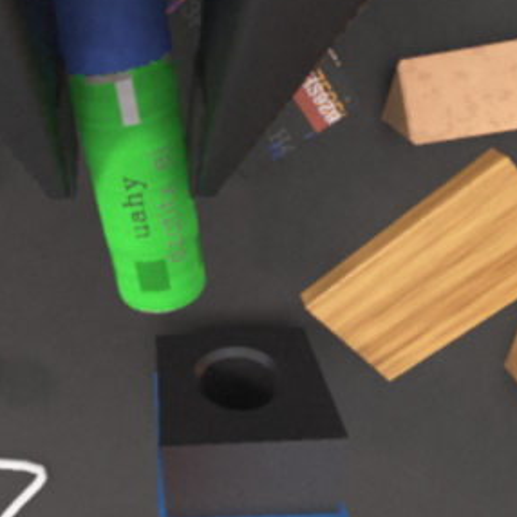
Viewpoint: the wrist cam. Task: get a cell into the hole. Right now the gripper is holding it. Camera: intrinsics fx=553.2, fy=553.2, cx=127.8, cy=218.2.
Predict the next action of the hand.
Tilt the cell's tail end 4.8 degrees to the right and 6.1 degrees further from the camera, pivoting on its tip. Move the cell 1.7 cm to the right and 1.2 cm further from the camera. Then guide it straight in.
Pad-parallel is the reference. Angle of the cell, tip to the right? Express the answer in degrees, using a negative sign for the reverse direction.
9.7
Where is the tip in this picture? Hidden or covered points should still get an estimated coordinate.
x=162, y=283
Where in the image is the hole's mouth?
x=238, y=376
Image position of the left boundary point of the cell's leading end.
x=120, y=287
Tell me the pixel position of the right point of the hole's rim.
x=276, y=376
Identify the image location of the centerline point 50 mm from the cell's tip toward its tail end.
x=116, y=53
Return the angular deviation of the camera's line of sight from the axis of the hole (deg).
46.7 degrees
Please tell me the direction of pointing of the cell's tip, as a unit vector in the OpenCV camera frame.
[0.18, 0.83, 0.53]
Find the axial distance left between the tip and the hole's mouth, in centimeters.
3.7 cm
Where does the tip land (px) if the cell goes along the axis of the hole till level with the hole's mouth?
x=171, y=410
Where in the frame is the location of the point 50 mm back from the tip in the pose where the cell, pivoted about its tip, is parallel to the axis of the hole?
x=144, y=42
